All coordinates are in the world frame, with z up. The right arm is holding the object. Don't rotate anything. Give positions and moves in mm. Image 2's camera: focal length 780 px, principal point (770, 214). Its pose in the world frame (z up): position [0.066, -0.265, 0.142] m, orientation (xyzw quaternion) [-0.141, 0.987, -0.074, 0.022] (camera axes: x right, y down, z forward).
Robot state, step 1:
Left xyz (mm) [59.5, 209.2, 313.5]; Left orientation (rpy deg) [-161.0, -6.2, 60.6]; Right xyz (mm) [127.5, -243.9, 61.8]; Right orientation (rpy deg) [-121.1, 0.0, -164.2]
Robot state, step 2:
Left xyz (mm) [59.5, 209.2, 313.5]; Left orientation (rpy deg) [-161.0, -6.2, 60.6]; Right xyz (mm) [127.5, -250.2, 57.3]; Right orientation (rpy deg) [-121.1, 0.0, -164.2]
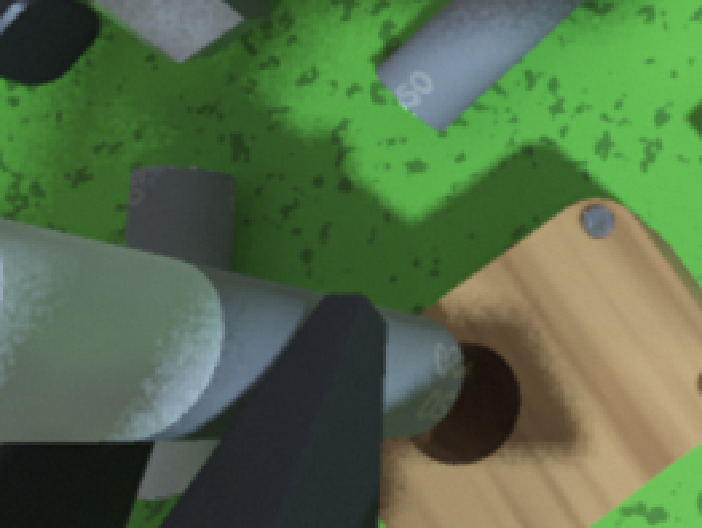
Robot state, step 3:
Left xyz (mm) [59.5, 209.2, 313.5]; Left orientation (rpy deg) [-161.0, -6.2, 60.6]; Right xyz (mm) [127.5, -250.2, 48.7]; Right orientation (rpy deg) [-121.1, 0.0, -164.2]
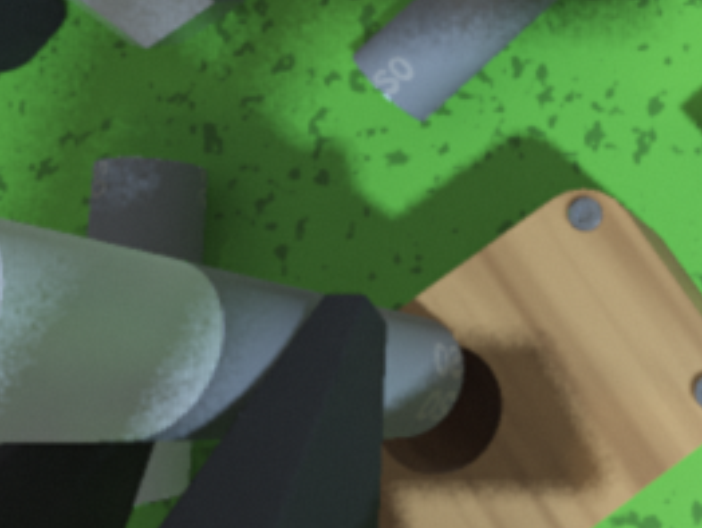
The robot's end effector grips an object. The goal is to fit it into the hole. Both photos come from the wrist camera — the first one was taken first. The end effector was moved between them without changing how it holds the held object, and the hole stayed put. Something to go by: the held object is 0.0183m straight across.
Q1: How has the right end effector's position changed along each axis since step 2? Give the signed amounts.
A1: [0.0, 0.0, -8.6]
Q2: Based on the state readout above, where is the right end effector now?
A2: [127.5, -250.2, 48.7]
